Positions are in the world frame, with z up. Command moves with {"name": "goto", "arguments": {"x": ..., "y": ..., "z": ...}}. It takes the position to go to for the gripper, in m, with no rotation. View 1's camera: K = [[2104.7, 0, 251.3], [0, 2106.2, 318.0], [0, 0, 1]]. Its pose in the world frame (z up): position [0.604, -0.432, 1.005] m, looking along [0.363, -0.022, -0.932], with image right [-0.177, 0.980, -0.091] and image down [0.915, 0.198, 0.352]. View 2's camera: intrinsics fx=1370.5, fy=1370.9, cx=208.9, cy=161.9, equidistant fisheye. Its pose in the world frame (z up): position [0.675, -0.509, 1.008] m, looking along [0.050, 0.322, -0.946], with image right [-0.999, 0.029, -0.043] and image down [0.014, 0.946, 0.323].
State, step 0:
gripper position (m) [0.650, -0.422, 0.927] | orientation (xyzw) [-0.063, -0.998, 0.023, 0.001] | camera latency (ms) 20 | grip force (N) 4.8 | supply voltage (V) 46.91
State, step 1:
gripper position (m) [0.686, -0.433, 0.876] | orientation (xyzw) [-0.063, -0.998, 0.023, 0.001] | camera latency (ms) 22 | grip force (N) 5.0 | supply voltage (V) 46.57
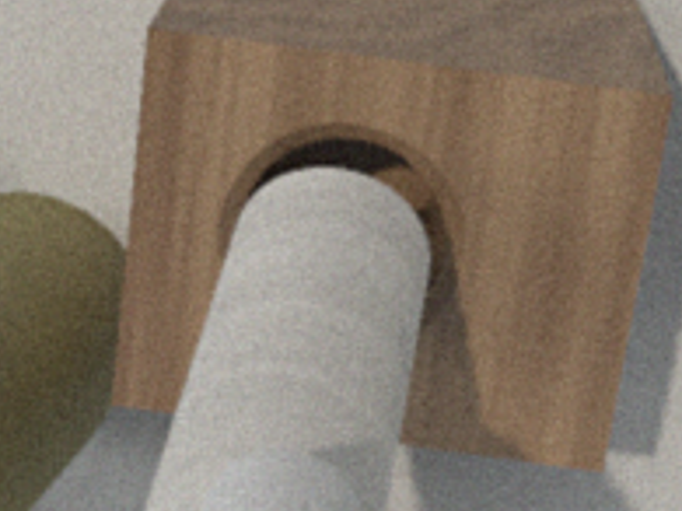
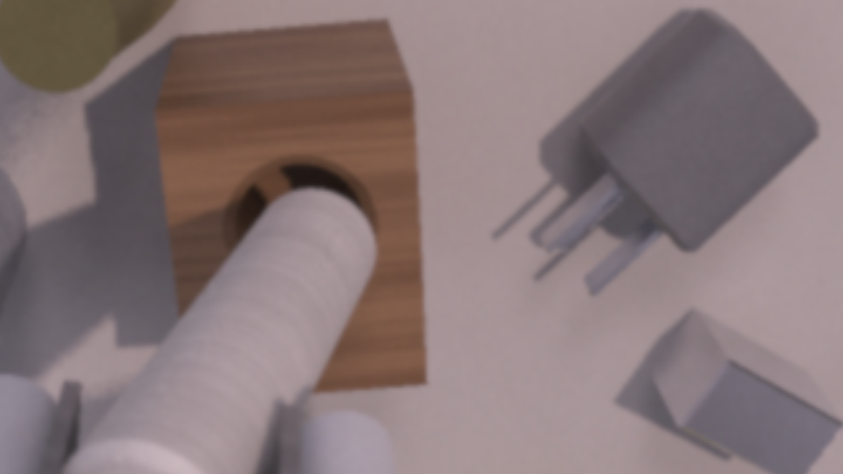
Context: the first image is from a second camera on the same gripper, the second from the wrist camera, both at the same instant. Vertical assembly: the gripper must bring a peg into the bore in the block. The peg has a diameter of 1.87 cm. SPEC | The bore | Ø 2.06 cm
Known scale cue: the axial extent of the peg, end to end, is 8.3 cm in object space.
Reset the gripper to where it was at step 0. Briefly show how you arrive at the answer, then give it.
Now at [0.686, -0.433, 0.876]
Move by [-0.036, 0.011, 0.051]
x: 0.686 - 0.036 = 0.650
y: -0.433 + 0.011 = -0.422
z: 0.876 + 0.051 = 0.927
Answer: {"name": "goto", "arguments": {"x": 0.650, "y": -0.422, "z": 0.927}}
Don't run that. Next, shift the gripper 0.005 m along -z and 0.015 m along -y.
{"name": "goto", "arguments": {"x": 0.686, "y": -0.448, "z": 0.871}}
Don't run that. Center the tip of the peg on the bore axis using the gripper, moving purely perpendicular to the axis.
{"name": "goto", "arguments": {"x": 0.688, "y": -0.432, "z": 0.876}}
